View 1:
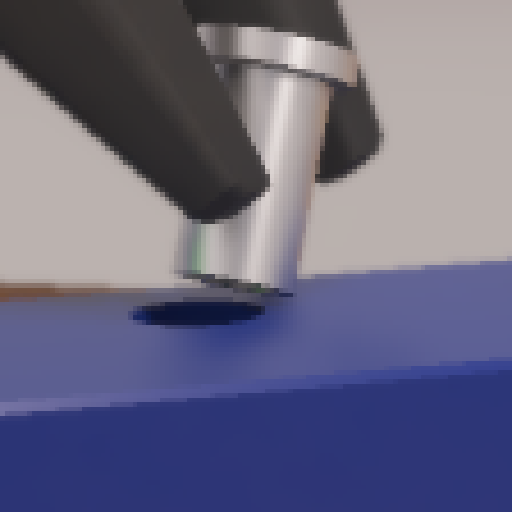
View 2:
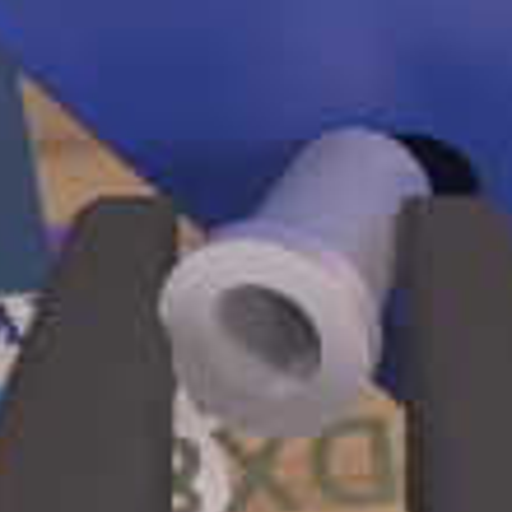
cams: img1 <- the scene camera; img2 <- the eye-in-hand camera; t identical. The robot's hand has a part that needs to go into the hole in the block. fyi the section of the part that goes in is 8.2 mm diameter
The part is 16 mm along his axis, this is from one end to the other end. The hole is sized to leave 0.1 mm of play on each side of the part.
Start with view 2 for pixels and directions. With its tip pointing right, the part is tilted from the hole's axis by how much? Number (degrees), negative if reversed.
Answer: +19
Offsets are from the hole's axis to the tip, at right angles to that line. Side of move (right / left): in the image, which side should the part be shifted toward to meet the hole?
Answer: Right
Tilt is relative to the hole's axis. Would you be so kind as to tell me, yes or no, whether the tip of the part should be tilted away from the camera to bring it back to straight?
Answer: No
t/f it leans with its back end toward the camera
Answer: true
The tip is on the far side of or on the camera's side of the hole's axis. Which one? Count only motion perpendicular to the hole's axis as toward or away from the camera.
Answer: camera's side
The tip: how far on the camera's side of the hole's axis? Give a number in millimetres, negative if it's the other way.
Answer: +1.6
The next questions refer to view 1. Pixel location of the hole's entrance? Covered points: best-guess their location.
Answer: (196, 312)
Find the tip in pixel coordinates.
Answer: (232, 283)
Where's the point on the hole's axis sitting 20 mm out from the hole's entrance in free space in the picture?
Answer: (183, 7)
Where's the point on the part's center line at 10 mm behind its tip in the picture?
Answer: (260, 134)
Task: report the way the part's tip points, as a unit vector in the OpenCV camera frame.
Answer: [-0.20, 0.97, -0.14]
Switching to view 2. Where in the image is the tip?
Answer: (361, 195)
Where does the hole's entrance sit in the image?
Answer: (404, 201)
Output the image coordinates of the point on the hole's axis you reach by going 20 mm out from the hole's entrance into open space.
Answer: (425, 426)
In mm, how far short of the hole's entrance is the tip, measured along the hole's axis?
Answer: 1.5 mm
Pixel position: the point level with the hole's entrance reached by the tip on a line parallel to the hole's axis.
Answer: (360, 180)
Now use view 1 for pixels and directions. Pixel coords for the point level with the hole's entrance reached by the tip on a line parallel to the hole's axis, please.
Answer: (233, 307)
